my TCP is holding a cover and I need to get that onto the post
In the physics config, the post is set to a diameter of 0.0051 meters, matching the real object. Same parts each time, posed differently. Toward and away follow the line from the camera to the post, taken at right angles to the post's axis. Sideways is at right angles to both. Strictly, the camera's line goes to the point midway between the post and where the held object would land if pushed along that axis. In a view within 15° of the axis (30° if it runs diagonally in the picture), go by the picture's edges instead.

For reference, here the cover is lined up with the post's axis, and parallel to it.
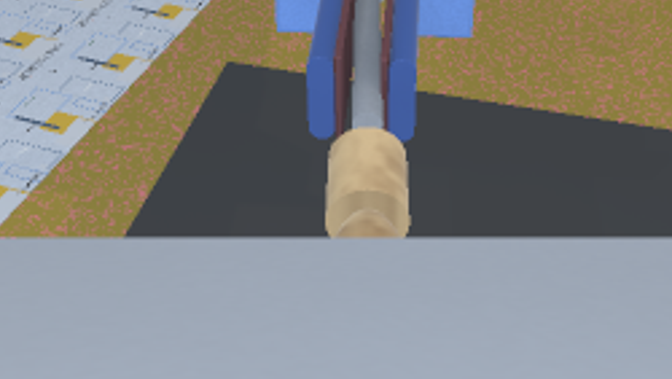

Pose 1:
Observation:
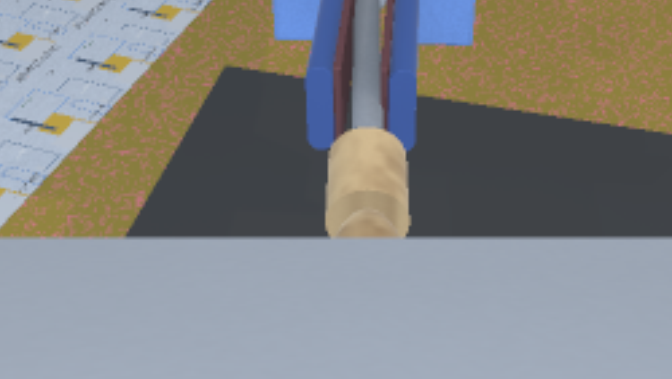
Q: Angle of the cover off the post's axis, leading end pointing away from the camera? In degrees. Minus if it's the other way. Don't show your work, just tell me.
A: 0.0

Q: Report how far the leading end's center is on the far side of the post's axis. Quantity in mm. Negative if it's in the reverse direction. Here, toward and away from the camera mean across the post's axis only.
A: -0.1

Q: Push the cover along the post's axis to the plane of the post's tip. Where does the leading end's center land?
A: [367, 135]

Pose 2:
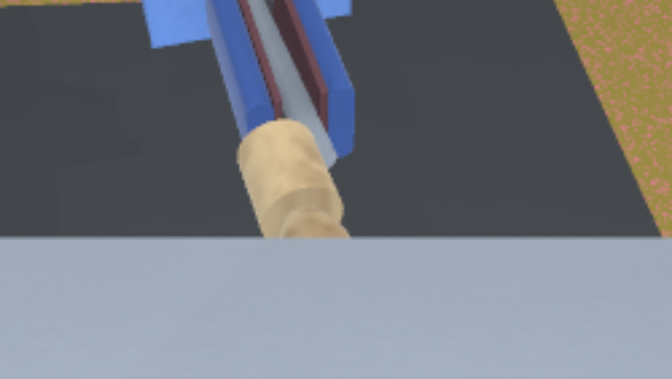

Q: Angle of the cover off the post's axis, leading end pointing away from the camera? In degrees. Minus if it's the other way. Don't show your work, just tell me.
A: 5.4

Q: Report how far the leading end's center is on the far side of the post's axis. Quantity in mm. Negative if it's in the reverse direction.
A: -9.5

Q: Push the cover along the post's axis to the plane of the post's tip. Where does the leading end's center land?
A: [271, 140]

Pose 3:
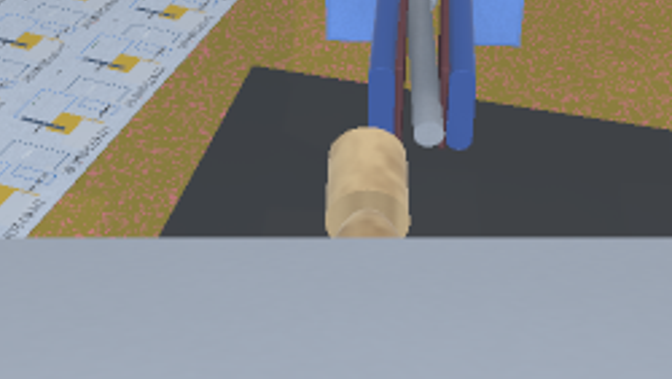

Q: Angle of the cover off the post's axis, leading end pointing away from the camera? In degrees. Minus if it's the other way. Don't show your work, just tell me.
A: 0.0

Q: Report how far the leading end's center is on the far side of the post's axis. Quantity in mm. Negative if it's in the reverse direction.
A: -3.5

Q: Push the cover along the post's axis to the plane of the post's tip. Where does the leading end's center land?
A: [367, 119]

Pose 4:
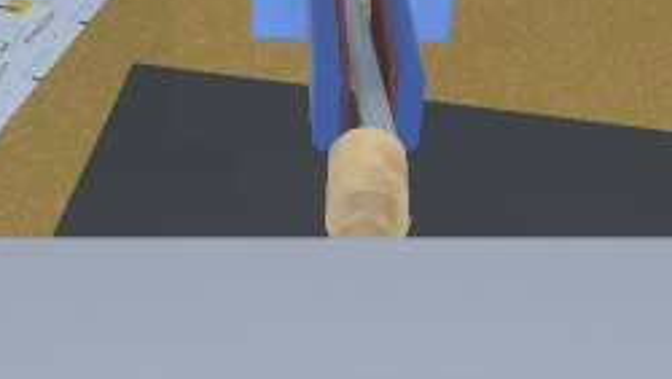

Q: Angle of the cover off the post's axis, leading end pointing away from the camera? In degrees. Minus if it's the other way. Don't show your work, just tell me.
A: 2.2

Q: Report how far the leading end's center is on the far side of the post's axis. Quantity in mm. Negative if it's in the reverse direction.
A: -0.6

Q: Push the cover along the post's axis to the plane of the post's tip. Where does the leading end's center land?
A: [363, 137]

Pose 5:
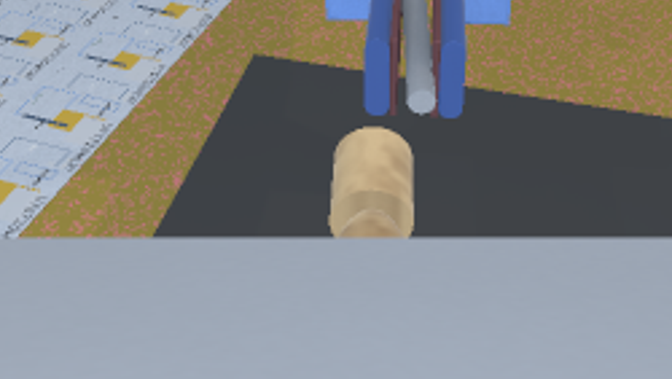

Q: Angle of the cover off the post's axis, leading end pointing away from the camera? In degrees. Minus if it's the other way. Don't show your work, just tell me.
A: 0.1

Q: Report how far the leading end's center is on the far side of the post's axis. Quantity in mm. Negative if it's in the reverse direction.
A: -5.6

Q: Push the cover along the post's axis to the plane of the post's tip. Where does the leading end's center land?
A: [372, 77]

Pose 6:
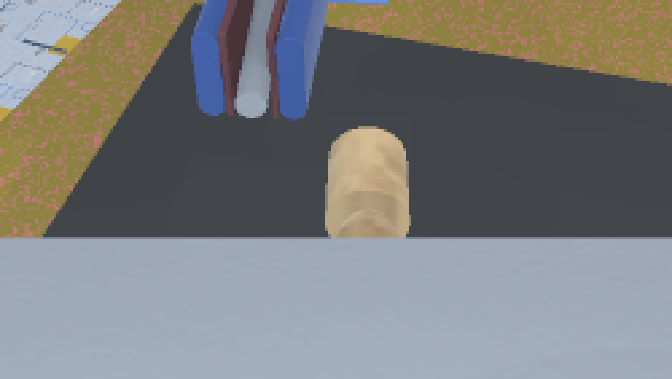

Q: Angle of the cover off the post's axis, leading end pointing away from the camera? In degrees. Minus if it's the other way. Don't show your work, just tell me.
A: 4.4

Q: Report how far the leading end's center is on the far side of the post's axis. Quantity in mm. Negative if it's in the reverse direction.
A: 3.5

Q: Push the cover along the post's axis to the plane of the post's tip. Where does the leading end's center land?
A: [368, 134]

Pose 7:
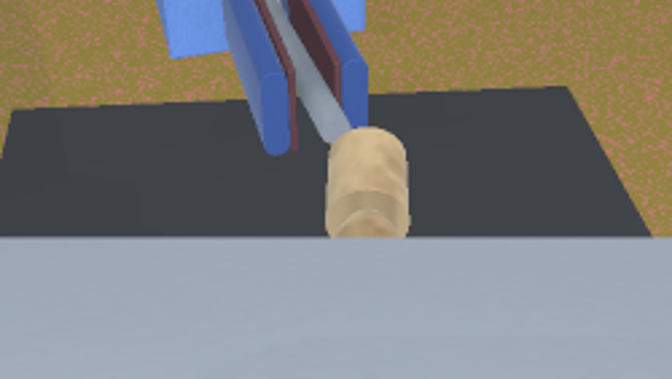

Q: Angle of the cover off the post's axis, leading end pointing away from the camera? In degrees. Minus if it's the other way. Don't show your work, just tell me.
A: 8.2

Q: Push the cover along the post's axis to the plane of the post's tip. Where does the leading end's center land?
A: [349, 126]
